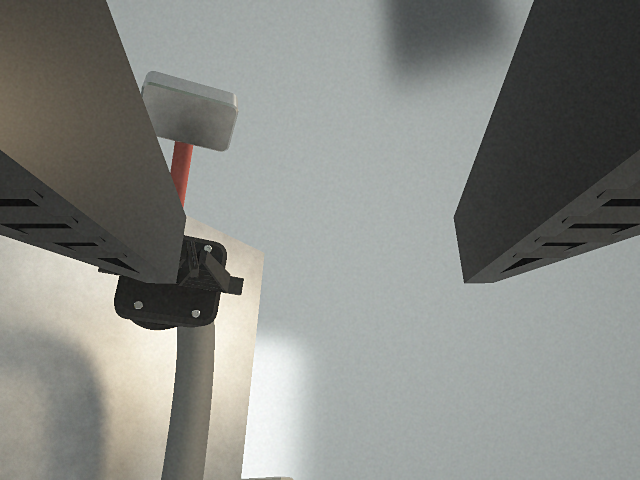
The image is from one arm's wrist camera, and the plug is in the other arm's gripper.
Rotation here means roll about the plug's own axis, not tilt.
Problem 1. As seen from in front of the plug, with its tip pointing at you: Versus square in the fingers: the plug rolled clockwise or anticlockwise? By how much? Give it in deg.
19° anticlockwise

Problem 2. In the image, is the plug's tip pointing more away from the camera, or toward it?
Toward
